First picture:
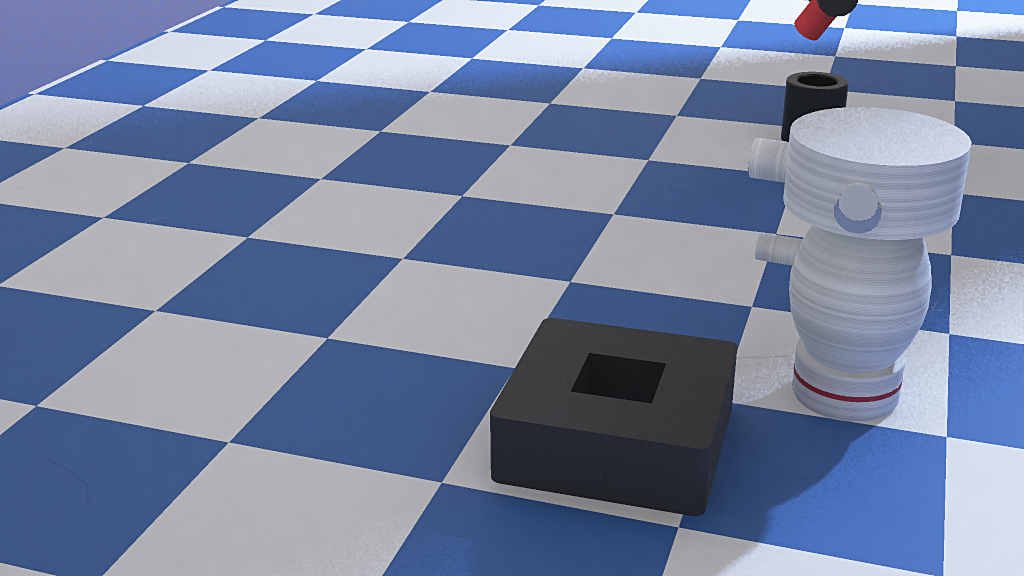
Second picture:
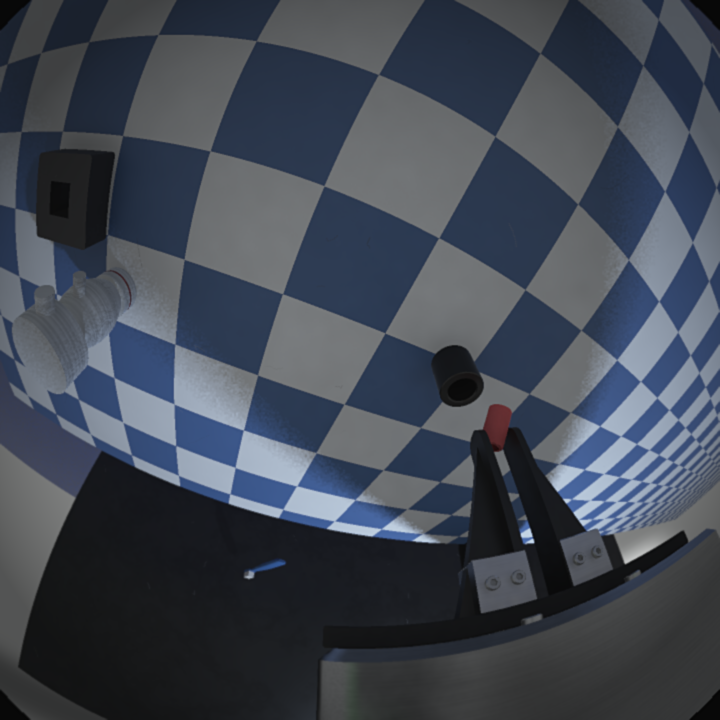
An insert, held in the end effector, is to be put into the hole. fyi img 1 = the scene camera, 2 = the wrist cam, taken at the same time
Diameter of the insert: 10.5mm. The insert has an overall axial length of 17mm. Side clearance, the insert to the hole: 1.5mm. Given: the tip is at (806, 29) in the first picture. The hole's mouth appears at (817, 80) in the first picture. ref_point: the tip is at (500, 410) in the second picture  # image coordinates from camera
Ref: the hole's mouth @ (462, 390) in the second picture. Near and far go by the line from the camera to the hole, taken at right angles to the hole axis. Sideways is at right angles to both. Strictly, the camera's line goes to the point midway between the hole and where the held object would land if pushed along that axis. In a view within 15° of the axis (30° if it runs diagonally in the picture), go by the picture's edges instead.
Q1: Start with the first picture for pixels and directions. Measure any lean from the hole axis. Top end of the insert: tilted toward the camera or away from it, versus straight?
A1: Toward
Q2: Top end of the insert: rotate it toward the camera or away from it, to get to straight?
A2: Away
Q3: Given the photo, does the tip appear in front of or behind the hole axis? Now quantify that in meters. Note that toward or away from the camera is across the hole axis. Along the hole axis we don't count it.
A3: Behind, 0.0125 m
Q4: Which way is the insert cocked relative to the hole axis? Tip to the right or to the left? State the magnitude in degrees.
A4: Left, 30°
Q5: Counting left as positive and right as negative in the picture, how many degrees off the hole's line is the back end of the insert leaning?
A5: -30°
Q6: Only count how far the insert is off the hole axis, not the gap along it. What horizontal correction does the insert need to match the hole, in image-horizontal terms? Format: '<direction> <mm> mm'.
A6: right 5.4 mm
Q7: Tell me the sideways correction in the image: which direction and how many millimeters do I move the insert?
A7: Right, 5.4 mm
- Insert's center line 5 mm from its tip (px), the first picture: (815, 19)
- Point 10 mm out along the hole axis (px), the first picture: (820, 51)
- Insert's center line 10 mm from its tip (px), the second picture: (494, 431)
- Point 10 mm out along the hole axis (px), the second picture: (468, 406)
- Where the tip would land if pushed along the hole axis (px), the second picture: (490, 388)
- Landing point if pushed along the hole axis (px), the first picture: (802, 68)
